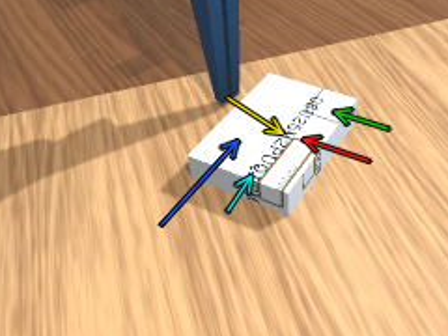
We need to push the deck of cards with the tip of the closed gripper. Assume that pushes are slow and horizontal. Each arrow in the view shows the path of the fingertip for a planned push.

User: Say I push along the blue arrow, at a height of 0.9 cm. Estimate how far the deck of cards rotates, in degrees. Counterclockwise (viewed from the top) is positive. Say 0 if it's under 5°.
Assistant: -19
